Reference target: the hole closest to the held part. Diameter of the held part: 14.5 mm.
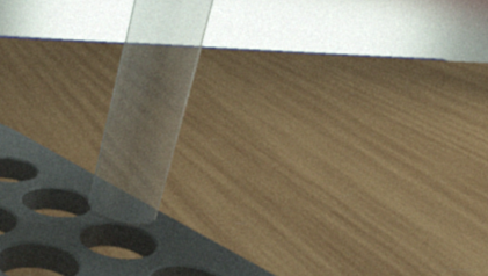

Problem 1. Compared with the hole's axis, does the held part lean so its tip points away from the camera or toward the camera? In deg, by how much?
toward, 4°
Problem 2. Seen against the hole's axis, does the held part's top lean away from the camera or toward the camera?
away
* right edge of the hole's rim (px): (156, 245)
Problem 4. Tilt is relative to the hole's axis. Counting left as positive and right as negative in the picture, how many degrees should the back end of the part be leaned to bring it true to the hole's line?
4°
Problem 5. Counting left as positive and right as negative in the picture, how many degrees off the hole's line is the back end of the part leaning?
-4°
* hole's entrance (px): (118, 239)
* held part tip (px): (121, 213)
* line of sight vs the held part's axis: 69°
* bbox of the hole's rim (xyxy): [80, 222, 155, 257]
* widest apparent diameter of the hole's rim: 77 px
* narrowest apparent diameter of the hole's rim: 34 px
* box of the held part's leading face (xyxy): [91, 200, 151, 226]
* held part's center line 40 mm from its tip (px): (168, 21)
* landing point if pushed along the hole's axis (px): (117, 237)
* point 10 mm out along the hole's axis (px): (125, 196)
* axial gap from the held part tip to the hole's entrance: 6 mm
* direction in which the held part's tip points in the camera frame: [-0.19, 0.91, 0.37]
